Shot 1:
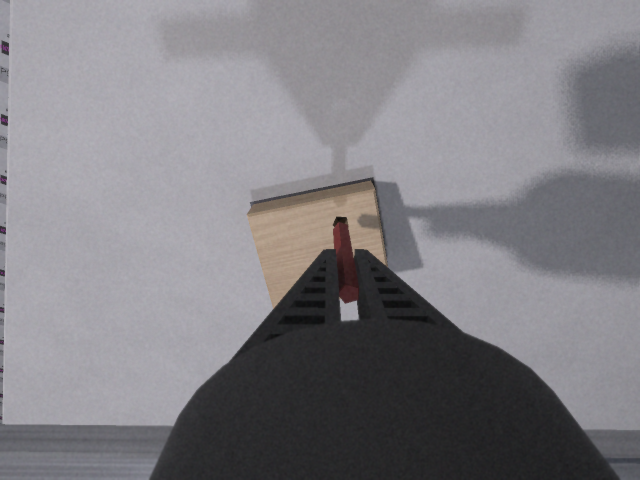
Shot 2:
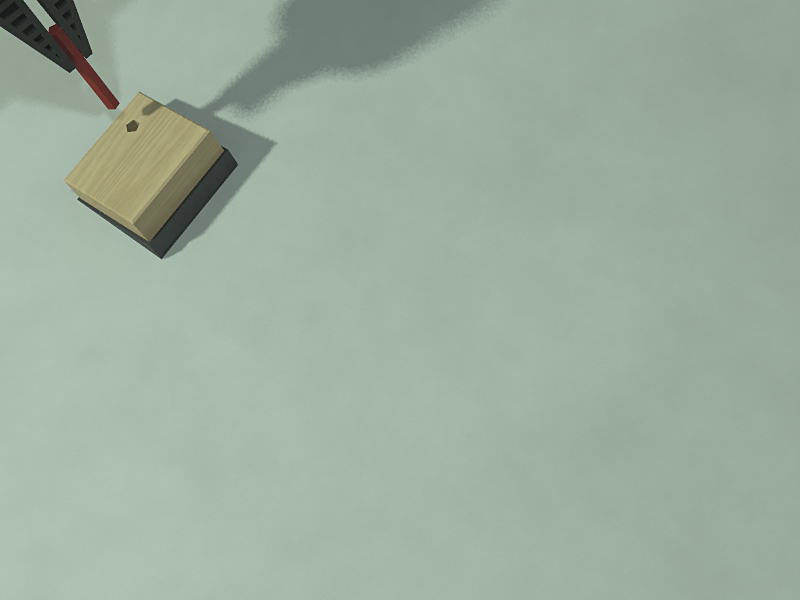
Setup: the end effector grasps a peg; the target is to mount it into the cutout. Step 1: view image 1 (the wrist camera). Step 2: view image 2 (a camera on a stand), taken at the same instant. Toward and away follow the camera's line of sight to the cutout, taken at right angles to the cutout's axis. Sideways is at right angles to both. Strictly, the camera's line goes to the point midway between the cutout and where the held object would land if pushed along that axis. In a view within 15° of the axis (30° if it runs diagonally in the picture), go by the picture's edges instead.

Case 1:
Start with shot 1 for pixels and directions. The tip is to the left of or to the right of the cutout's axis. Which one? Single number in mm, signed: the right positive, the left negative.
0
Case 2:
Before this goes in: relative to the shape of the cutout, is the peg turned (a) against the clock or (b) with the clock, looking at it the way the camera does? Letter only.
b
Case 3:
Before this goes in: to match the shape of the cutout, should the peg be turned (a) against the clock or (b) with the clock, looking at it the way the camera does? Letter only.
a
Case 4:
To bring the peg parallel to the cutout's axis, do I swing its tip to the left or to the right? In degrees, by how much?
right, 0.3 degrees
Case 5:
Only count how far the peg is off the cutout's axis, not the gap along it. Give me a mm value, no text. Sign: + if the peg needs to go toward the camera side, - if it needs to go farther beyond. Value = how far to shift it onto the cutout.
-3
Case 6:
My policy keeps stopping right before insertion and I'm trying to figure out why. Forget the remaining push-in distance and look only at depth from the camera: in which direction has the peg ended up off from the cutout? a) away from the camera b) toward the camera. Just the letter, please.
b
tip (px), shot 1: (341, 229)
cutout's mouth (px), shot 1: (340, 223)
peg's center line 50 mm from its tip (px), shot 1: (347, 278)
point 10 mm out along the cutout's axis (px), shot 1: (341, 230)
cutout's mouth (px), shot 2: (132, 126)
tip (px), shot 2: (113, 105)
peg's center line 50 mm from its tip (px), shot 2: (65, 43)
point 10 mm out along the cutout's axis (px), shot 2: (123, 115)
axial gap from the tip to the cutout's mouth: 17 mm
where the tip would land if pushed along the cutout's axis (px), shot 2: (128, 124)
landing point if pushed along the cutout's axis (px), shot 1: (339, 217)
